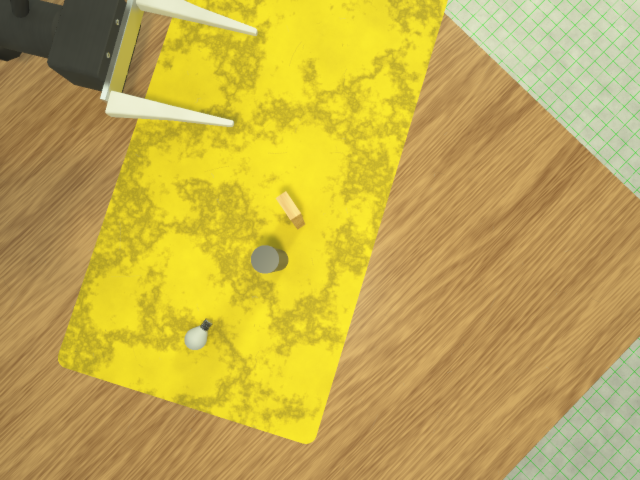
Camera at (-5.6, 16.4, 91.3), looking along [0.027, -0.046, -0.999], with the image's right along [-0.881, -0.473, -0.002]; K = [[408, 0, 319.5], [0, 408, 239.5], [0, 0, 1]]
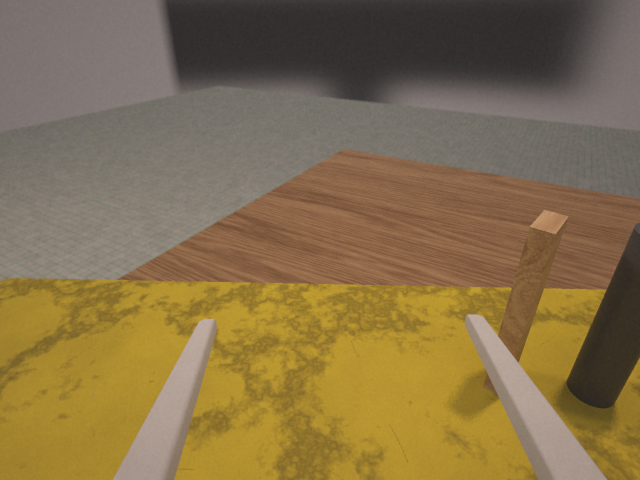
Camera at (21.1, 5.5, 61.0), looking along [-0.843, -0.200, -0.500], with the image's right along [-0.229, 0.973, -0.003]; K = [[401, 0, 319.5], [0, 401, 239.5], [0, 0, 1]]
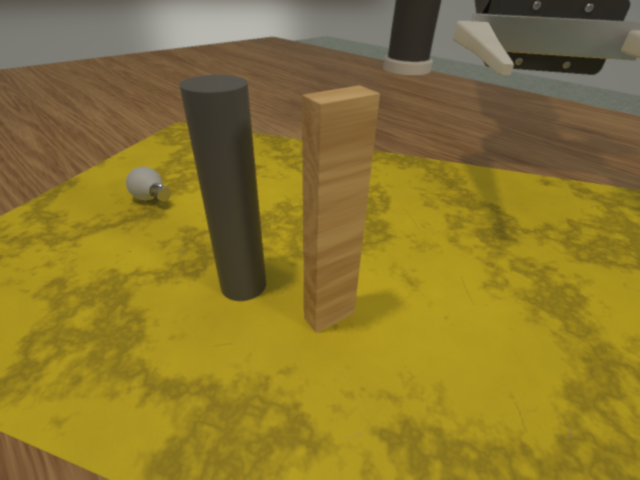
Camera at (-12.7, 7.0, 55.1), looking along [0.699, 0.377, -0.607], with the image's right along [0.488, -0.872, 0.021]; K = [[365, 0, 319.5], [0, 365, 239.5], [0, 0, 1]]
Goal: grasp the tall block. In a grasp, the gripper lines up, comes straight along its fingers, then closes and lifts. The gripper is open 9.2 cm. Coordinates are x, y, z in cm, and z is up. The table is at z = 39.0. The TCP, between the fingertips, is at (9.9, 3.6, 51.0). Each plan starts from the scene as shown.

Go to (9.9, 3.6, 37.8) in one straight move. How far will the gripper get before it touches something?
About 9.4 cm

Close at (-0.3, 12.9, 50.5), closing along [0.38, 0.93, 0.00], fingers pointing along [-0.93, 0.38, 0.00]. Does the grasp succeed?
Yes.

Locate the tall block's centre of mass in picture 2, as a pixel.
(521, 310)

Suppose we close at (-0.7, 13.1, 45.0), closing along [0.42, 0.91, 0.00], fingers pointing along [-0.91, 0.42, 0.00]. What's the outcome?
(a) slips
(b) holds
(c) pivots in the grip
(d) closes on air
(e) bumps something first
b

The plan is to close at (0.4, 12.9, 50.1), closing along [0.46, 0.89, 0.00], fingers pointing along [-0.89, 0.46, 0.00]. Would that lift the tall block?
Yes
